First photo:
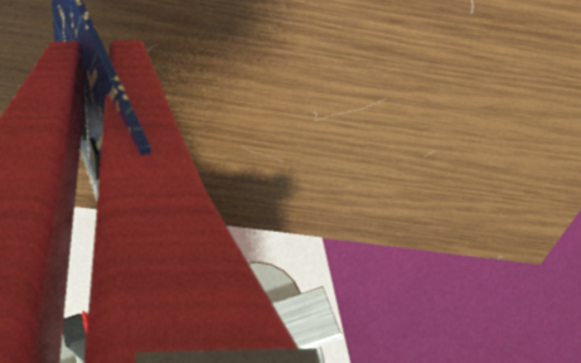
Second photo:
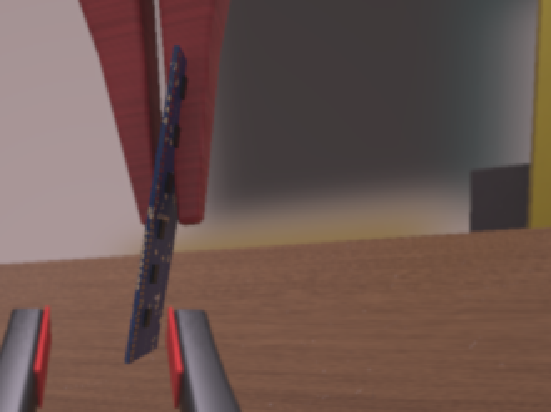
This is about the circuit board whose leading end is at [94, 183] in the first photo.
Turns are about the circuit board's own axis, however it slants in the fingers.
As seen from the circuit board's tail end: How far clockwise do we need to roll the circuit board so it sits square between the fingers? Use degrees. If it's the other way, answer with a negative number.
14

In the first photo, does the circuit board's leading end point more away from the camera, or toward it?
away

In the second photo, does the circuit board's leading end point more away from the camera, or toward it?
toward
